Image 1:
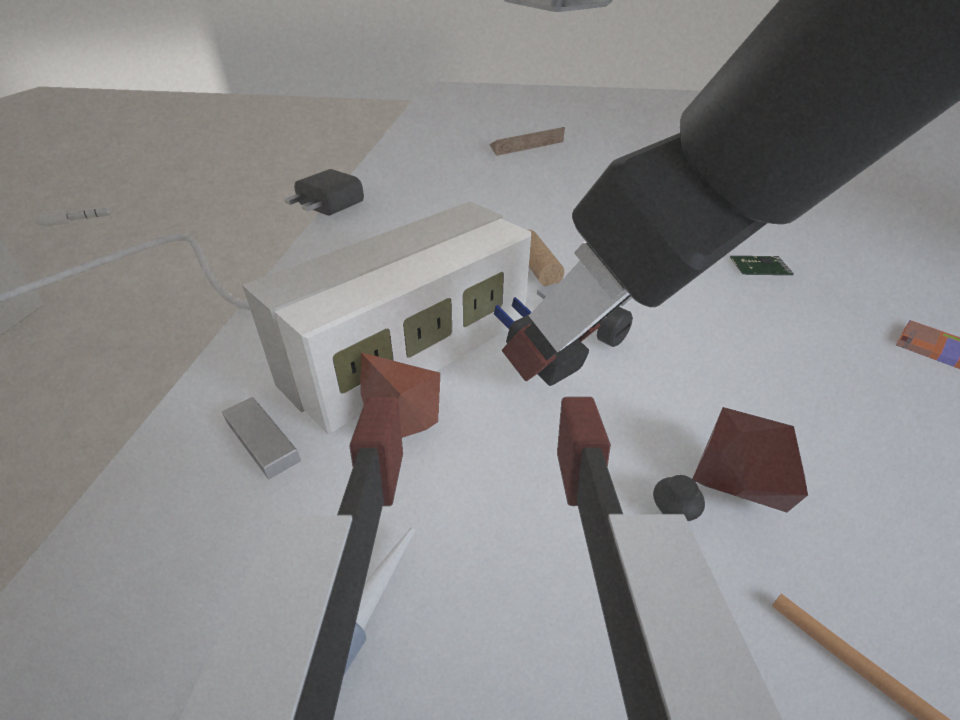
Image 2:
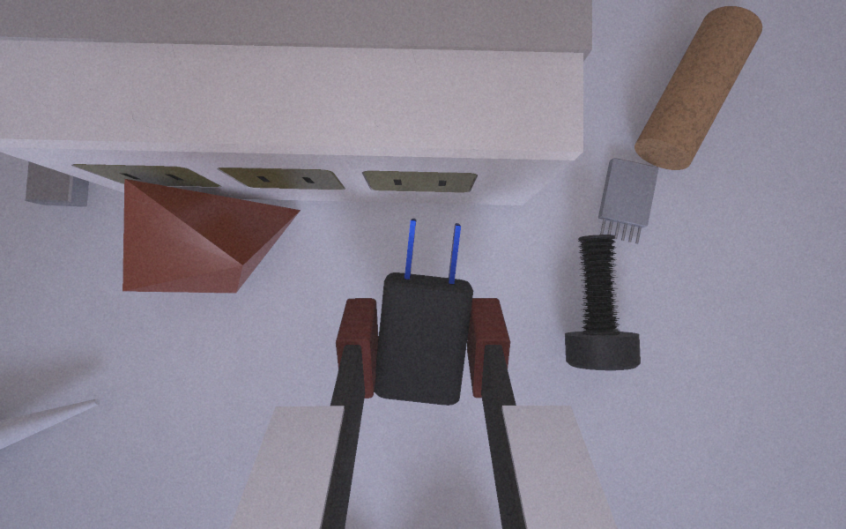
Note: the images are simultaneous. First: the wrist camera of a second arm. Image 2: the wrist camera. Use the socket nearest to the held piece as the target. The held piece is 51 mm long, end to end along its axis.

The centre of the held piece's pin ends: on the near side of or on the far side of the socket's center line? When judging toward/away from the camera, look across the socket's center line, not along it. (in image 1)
far side
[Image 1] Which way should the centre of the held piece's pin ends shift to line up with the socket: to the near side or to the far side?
near side
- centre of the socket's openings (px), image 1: [483, 299]
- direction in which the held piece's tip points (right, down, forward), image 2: [0.11, -0.98, -0.16]
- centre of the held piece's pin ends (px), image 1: [504, 305]
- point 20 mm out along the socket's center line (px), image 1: [510, 315]
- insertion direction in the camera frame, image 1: [-0.69, -0.47, 0.55]
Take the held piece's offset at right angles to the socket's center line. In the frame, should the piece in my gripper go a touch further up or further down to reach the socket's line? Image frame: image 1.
down
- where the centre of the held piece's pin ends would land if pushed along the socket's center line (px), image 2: [436, 183]
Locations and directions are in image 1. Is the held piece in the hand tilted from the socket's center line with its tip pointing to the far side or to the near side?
near side
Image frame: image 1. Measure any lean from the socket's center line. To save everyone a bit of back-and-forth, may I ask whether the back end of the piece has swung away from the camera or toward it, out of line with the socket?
Away
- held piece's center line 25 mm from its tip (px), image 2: [426, 306]
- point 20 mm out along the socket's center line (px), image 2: [418, 252]
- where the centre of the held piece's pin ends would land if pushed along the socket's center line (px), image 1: [489, 296]
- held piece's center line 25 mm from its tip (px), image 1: [534, 334]
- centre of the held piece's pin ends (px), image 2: [435, 221]
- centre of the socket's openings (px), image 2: [420, 182]
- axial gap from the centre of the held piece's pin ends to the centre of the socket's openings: 10.9 mm
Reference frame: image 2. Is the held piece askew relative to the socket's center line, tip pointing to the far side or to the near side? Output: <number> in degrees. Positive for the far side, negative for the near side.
-12.3
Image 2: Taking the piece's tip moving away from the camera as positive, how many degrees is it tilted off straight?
-12.3°
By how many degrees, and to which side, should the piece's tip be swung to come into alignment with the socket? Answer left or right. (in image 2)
5.0 degrees, left
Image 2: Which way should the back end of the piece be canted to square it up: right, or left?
It should be canted right.
